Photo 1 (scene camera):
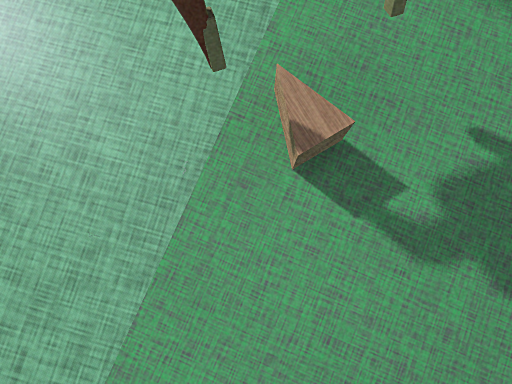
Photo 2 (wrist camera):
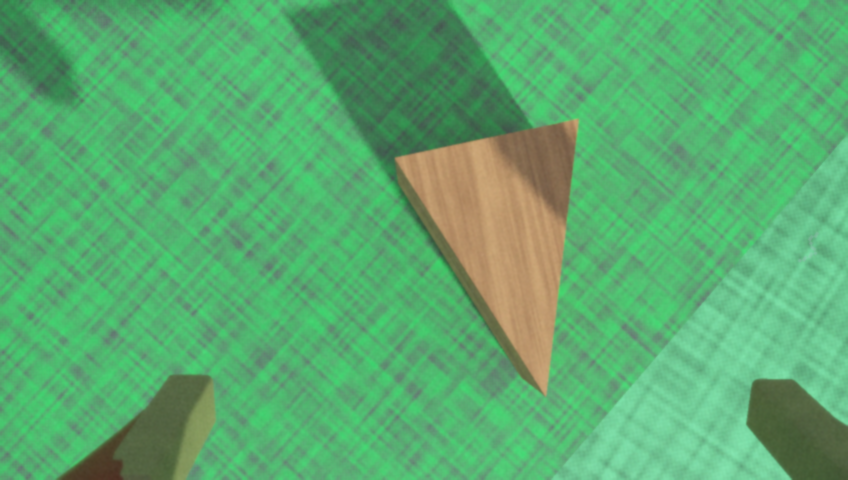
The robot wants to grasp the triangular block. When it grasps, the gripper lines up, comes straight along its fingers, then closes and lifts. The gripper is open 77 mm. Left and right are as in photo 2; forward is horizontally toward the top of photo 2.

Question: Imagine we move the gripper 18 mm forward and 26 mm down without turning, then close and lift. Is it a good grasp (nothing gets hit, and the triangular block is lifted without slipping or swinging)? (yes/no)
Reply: yes
